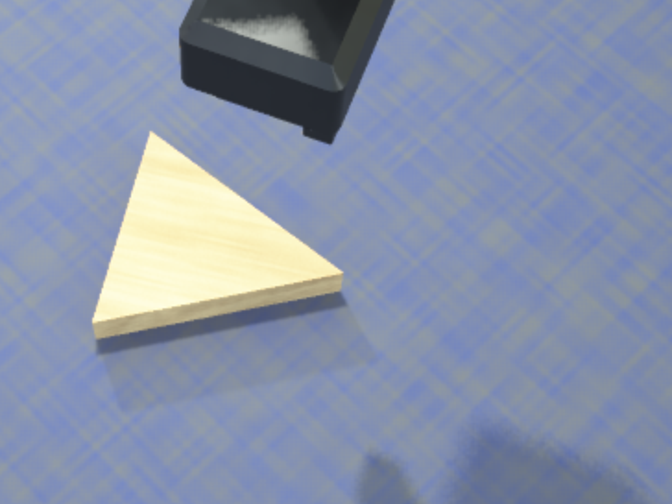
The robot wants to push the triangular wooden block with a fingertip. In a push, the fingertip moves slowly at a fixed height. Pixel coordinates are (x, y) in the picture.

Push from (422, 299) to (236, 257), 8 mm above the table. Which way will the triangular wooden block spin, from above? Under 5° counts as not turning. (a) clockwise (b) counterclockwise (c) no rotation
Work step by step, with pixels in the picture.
In the picture, it goes mostly left.
The center of mass is at (195, 249).
The push's line passes through the center of mass.
Pushing left, through the center of mass, slides it with almost no turn.
Answer: c
